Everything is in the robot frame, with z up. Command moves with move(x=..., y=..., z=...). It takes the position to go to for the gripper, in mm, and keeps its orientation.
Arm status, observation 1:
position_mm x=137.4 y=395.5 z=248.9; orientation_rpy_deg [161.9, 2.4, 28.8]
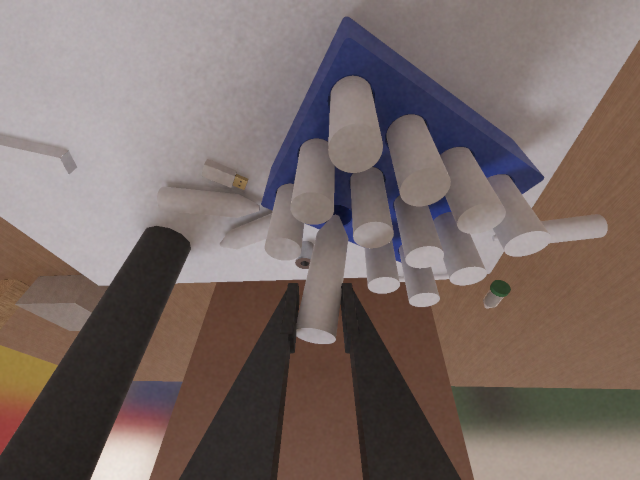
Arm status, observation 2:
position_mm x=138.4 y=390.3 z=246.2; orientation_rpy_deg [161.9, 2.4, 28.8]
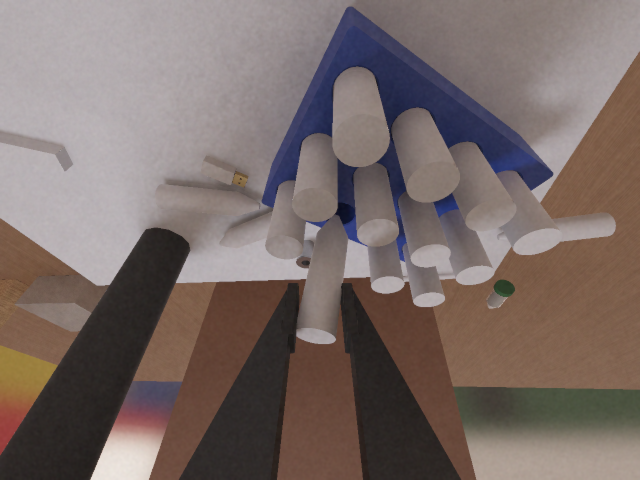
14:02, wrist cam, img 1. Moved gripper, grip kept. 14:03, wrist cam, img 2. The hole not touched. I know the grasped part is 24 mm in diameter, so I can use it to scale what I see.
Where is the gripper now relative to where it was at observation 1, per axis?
x=1.0 y=-5.2 z=-2.7
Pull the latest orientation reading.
[161.9, 2.4, 28.8]
